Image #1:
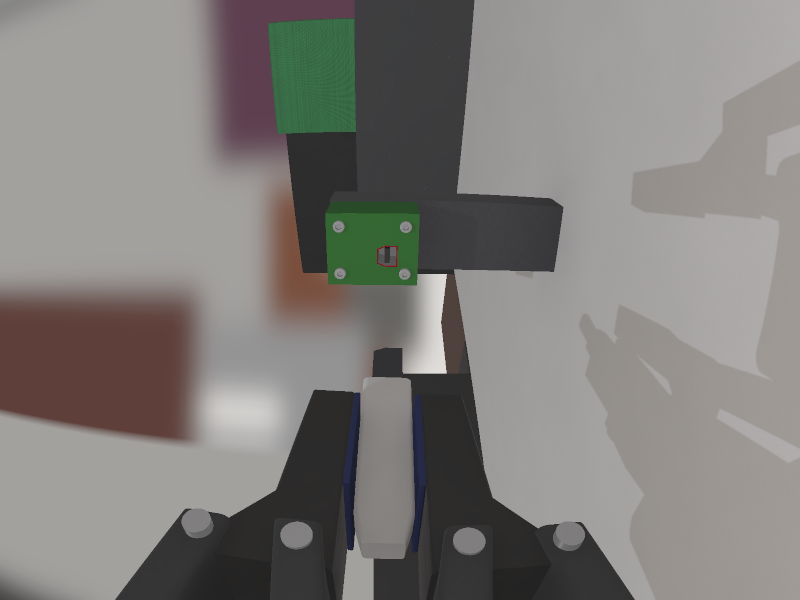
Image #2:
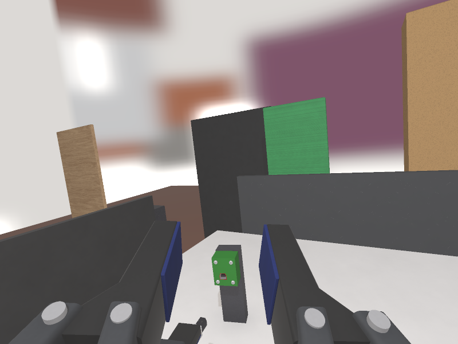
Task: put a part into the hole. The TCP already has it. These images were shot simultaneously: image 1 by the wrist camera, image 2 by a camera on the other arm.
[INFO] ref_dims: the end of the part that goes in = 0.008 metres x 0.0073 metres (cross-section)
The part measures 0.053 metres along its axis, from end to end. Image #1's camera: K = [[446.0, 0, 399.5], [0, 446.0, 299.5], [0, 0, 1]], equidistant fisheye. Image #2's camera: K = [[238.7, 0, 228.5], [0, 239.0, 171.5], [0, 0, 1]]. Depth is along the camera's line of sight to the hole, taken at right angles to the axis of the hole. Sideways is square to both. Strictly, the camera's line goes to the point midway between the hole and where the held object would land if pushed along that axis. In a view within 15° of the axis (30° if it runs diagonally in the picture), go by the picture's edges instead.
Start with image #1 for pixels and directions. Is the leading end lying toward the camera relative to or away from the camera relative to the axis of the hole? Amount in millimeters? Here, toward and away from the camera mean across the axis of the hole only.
0.5 mm toward
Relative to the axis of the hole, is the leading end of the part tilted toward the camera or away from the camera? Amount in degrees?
8 deg toward
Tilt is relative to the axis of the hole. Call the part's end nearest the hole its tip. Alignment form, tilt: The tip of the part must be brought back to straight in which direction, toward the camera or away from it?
The tip must be brought back 8° away from the camera.
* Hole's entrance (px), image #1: (387, 256)
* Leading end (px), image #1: (387, 358)
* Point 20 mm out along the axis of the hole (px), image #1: (386, 274)
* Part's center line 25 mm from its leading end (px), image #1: (385, 433)
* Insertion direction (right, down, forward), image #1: [-0.02, -0.43, 0.90]
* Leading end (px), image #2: (203, 320)
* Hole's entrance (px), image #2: (223, 276)
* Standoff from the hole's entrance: 78.7 mm
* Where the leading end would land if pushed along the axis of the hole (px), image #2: (223, 276)
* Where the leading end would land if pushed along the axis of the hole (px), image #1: (388, 255)
